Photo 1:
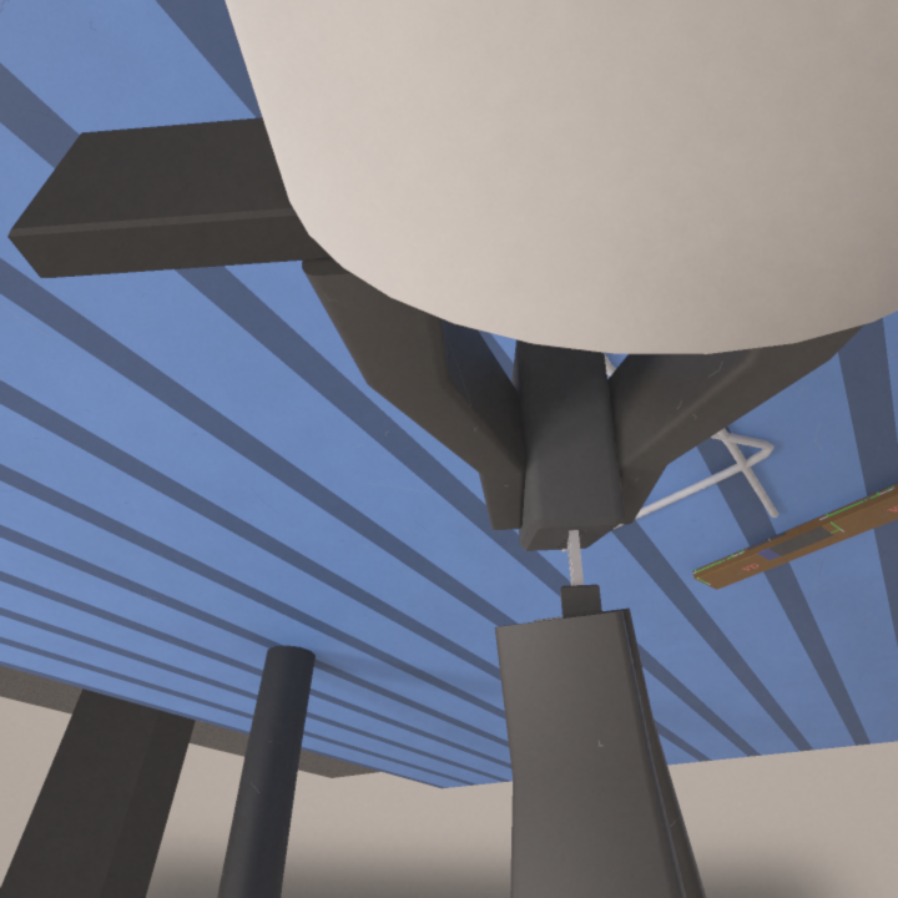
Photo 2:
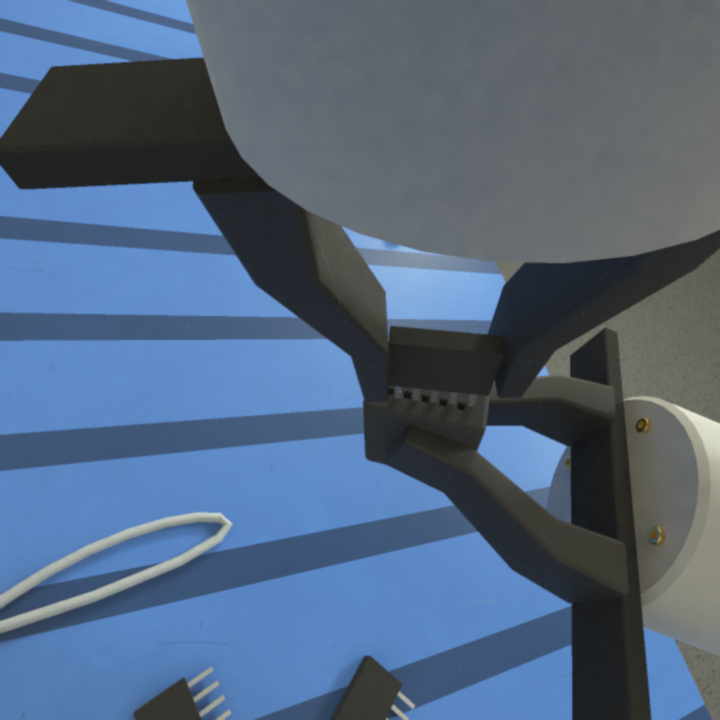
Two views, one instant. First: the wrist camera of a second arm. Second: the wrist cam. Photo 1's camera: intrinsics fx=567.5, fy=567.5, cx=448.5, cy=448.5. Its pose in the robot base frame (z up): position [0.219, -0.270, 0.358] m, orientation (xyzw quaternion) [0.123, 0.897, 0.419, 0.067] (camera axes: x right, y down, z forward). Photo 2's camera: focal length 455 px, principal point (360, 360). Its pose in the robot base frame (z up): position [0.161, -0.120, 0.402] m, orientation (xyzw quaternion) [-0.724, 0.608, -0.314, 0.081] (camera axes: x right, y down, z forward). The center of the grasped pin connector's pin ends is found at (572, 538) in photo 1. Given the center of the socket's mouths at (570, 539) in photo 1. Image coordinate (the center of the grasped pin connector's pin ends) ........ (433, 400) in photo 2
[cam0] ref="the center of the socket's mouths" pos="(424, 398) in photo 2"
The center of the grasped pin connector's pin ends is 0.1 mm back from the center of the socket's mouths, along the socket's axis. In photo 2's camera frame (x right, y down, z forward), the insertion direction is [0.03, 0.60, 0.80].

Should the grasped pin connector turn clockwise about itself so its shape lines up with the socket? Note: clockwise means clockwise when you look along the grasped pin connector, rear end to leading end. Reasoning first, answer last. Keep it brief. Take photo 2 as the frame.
Across its leading end, its midline runs from (394, 395) to (473, 404)
Matched to the socket, that would run from (395, 392) to (473, 408)
So it's rolled about 7° anticlockwise
Answer: Yes
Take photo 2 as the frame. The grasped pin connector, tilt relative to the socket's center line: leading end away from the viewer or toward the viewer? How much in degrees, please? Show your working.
If it were straight, the grasped pin connector would be seen about 33° from end-on
It's seen about 33° from end-on
Its rear end leans 33 - 33 = 0°
Answer: 0°
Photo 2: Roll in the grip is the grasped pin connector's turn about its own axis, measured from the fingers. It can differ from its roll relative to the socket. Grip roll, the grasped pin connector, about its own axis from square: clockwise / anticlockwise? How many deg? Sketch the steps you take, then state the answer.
Across its leading end, its midline runs from (394, 395) to (473, 404)
Square in the fingers, that would run from (394, 400) to (473, 399)
So it's rolled about 8° clockwise
Answer: Clockwise, 8°
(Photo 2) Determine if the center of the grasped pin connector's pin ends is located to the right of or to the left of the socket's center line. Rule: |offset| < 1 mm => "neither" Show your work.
Leading end at (433, 400), socket at (424, 398)
Gap along the axis ≈ 0.1 mm
Pushed straight in, it lands at (433, 400)
Its miss has a component of 9.0 px to the right
Scale that way ≈ 3.61 px/mm
Offset = 9.0 / 3.61 = 2.5 mm
Answer: Right
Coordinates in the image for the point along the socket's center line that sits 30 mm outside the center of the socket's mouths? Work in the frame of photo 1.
(587, 712)
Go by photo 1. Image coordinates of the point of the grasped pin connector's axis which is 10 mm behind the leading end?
(577, 594)
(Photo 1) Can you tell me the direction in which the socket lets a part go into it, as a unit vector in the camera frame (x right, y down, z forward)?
[-0.04, -0.96, 0.29]
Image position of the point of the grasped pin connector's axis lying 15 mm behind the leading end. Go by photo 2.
(439, 368)
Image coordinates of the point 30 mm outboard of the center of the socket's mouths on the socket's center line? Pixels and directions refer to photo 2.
(436, 328)
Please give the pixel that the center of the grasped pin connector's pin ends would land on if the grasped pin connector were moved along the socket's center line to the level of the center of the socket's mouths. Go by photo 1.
(572, 538)
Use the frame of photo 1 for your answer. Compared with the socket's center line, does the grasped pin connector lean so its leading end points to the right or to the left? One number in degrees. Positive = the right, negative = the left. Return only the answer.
0
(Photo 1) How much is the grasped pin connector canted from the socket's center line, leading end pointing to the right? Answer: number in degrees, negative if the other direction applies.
0
